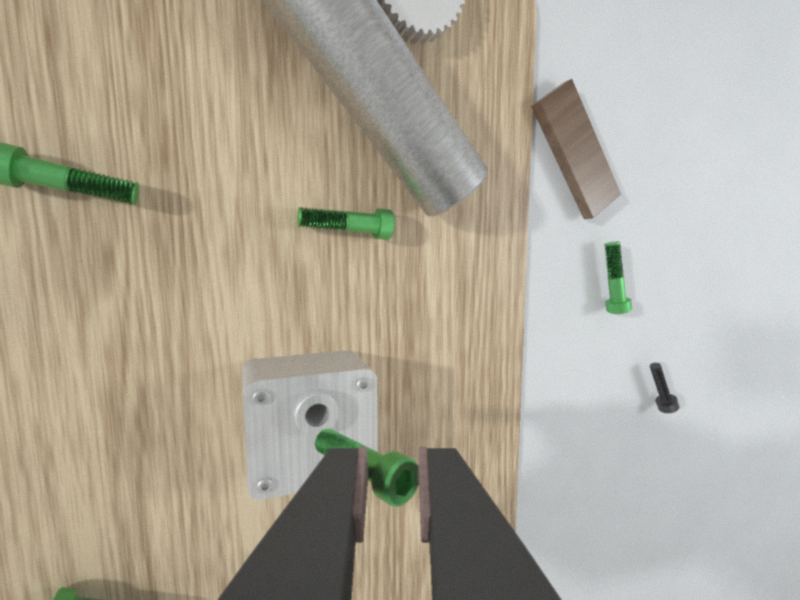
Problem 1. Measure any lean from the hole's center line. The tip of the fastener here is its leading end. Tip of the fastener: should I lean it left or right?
Right.
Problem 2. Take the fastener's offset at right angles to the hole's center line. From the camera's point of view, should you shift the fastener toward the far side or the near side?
The near side
